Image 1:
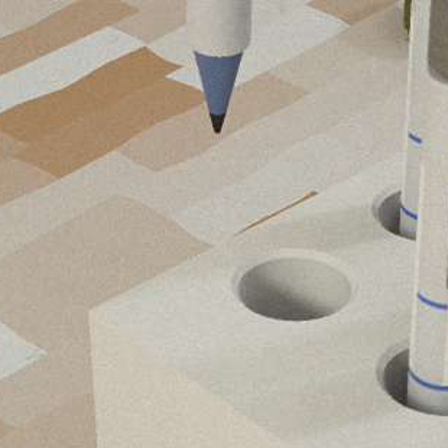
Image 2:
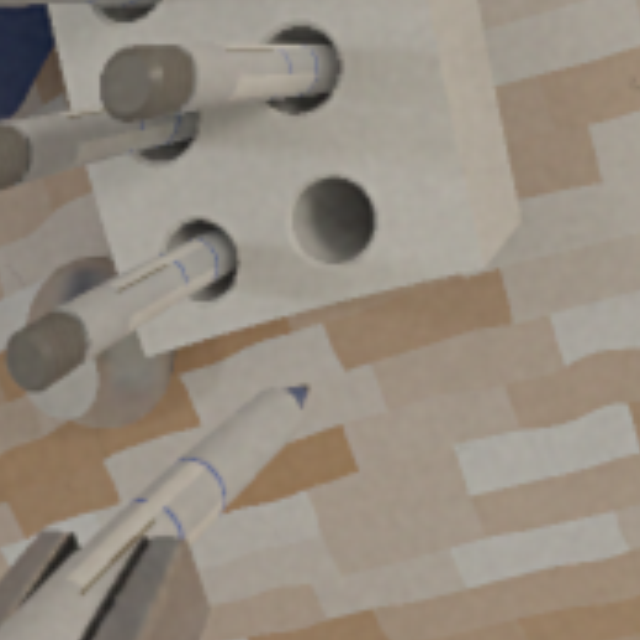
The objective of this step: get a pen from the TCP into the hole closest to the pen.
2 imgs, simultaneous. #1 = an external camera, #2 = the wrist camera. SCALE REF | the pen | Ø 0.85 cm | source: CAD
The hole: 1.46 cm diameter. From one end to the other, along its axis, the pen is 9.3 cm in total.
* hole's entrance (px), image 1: (294, 283)
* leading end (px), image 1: (217, 132)
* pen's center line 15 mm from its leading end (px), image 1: (218, 36)
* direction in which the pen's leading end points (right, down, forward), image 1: [-0.04, 0.76, 0.65]
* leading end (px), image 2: (307, 386)
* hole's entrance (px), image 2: (331, 221)
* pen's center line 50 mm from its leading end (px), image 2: (168, 516)
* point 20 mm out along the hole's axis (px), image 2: (286, 247)
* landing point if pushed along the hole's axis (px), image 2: (323, 369)
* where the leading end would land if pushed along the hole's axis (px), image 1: (218, 186)
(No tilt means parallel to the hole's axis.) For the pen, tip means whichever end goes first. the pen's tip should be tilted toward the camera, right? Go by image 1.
yes
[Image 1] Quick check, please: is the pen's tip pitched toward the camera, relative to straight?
No
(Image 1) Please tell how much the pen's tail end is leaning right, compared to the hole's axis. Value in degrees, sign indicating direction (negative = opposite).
1
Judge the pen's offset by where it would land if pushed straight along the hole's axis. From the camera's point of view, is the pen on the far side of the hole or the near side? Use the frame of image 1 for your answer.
The far side
